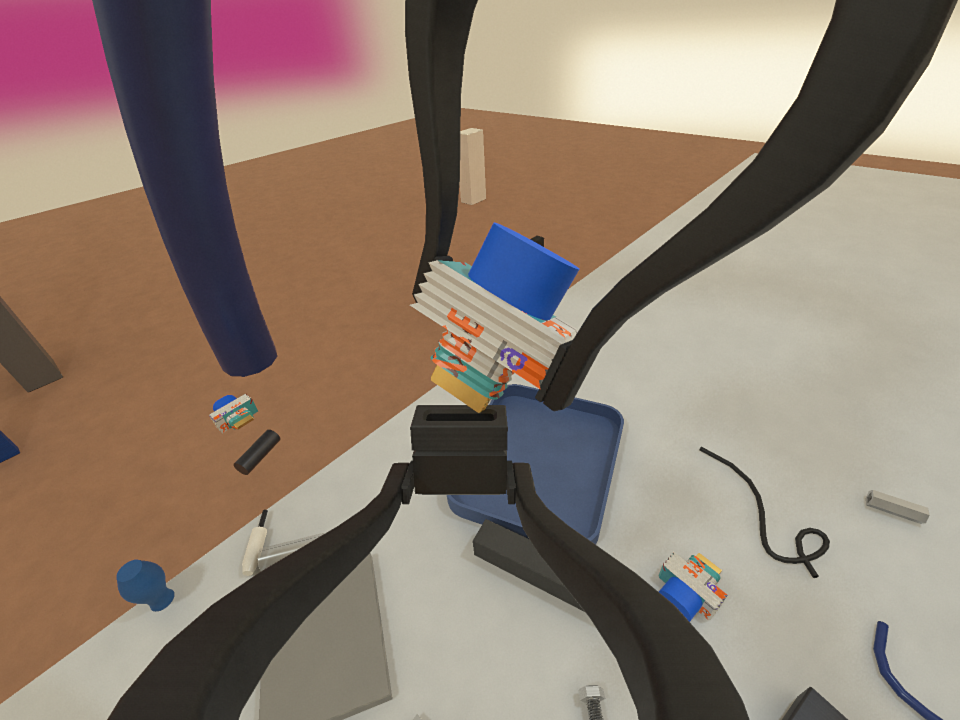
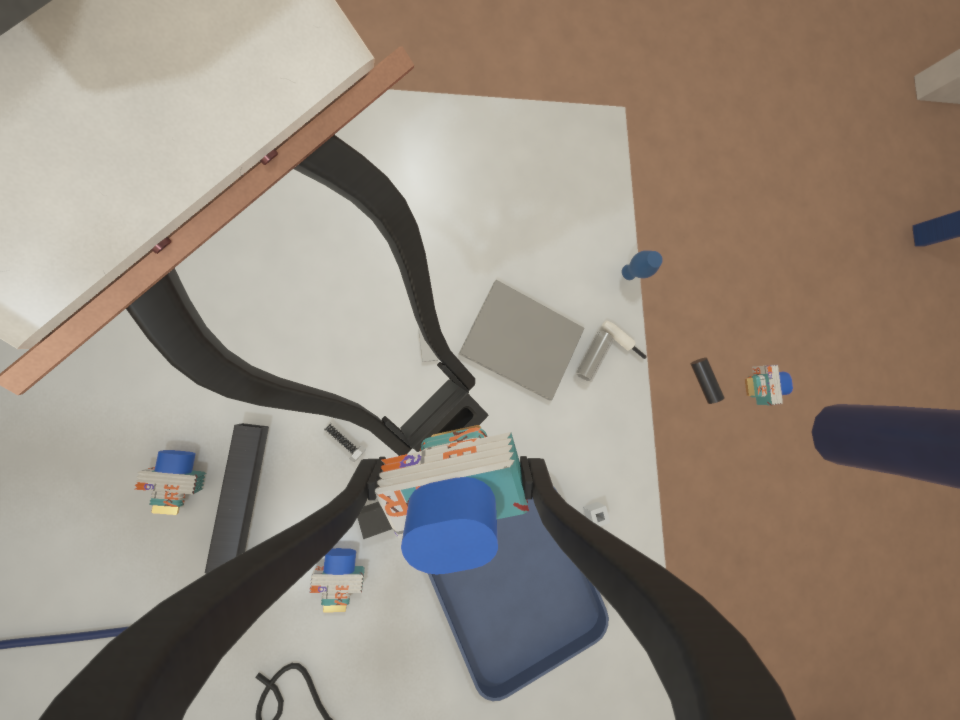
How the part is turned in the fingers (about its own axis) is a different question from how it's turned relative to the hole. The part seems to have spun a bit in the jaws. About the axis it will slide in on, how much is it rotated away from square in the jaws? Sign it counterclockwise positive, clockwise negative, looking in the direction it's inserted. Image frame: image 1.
15°

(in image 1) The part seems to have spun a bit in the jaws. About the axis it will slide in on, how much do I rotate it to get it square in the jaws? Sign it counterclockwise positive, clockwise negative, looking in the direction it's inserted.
-15°

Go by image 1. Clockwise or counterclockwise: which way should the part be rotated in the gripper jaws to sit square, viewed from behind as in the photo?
Clockwise

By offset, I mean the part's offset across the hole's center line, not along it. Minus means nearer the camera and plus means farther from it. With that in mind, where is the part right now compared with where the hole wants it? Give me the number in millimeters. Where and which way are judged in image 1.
-1.7 mm

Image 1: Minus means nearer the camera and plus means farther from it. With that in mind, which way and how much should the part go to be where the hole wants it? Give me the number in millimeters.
+1.7 mm

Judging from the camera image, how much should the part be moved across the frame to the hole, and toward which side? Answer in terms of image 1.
0.8 mm toward the right

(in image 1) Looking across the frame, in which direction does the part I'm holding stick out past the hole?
To the left.

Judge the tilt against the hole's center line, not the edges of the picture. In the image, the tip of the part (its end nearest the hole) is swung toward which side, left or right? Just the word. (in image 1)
left

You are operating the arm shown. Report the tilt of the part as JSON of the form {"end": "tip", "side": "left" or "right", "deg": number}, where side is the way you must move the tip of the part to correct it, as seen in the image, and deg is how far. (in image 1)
{"end": "tip", "side": "right", "deg": 27}

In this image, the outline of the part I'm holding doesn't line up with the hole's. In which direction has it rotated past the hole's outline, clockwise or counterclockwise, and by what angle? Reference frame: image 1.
Clockwise, 24°.
